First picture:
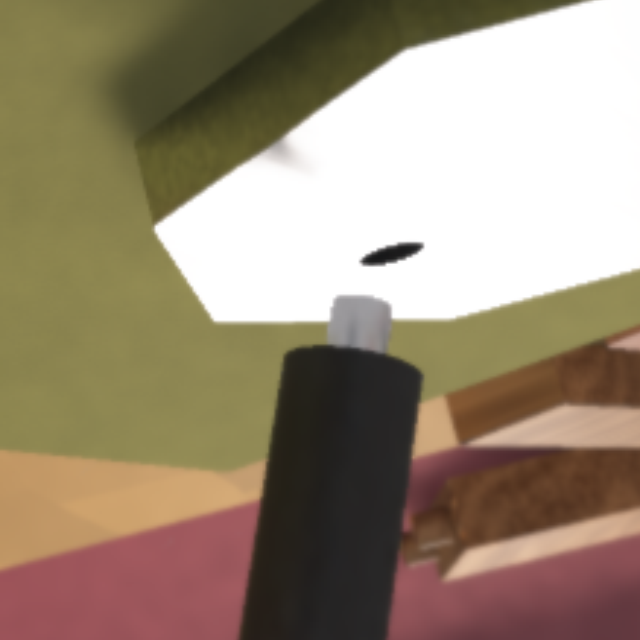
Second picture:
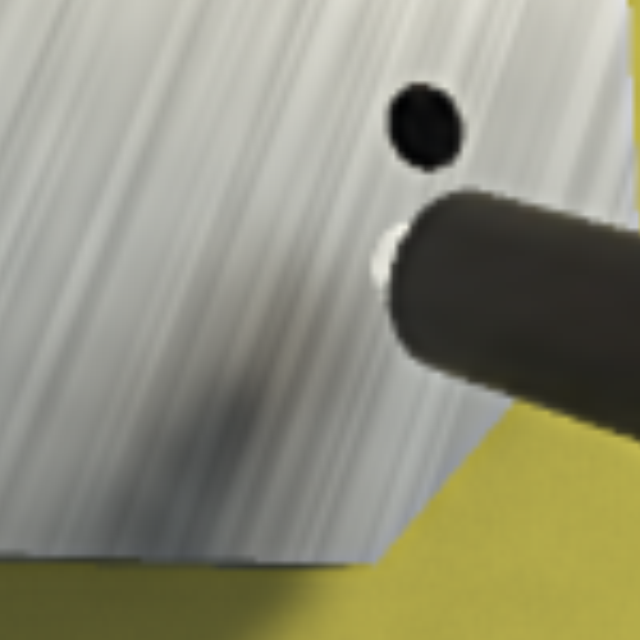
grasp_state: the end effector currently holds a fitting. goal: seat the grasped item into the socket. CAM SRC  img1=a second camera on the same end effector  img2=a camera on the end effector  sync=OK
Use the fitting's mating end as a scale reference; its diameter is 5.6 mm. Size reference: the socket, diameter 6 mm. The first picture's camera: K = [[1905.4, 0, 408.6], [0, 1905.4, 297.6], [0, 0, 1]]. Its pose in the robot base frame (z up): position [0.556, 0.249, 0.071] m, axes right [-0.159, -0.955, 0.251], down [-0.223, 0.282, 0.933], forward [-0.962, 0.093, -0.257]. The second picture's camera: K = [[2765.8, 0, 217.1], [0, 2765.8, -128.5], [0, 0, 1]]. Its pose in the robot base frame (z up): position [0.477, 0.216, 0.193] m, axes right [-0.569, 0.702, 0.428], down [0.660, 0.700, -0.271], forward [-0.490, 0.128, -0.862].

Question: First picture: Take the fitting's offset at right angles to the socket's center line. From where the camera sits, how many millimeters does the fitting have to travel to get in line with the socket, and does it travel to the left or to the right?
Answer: 3.8 mm, to the right

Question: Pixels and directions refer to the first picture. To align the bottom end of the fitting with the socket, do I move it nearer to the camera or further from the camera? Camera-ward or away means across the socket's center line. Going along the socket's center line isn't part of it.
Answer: Further

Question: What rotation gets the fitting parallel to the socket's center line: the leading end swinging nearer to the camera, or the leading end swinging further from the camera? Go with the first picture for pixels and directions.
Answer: Nearer

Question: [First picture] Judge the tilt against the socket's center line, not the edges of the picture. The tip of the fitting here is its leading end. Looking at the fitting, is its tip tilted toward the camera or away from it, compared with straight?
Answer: away

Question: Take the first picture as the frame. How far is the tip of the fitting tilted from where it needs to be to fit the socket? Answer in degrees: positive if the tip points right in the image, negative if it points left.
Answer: +22°

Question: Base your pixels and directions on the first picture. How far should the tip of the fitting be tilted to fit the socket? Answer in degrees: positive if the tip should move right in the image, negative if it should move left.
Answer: -22°
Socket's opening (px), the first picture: (392, 254)
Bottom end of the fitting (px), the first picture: (363, 303)
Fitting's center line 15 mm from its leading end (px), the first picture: (338, 466)
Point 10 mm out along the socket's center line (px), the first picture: (418, 351)
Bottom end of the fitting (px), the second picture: (401, 262)
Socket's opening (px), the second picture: (425, 127)
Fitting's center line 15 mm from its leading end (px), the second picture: (549, 308)
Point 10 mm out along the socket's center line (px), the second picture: (495, 100)
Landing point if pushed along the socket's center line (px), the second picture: (351, 278)
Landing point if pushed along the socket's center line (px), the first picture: (343, 226)

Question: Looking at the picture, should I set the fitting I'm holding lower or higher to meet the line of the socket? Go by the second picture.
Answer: higher

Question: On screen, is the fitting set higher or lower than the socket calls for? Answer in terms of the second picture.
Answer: lower
